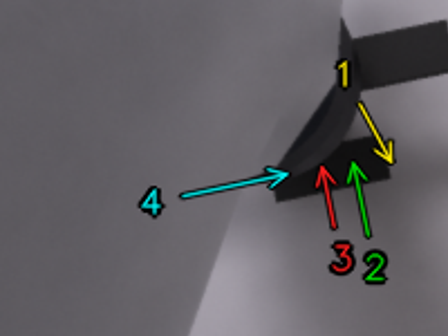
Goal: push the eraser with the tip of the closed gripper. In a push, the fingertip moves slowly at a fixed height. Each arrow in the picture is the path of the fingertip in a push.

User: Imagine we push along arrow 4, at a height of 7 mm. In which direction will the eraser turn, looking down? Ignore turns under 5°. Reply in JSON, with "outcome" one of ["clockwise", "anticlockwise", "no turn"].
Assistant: {"outcome": "no turn"}
